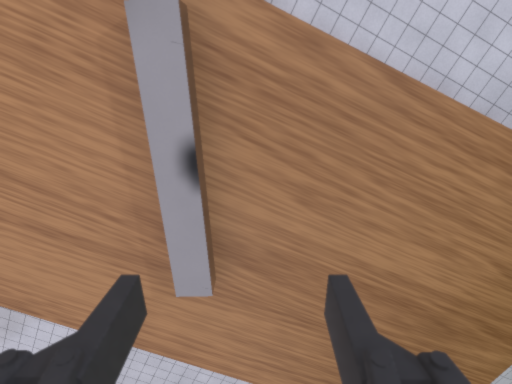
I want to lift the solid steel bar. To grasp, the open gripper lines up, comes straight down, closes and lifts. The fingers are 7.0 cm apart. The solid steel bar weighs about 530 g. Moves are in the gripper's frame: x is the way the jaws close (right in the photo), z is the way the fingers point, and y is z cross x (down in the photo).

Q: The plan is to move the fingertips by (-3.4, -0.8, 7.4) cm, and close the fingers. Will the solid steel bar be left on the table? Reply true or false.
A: false

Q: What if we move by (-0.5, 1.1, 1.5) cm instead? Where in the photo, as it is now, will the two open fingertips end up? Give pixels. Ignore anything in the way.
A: (148, 290) and (306, 290)

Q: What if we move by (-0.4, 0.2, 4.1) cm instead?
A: (165, 241) and (302, 241)
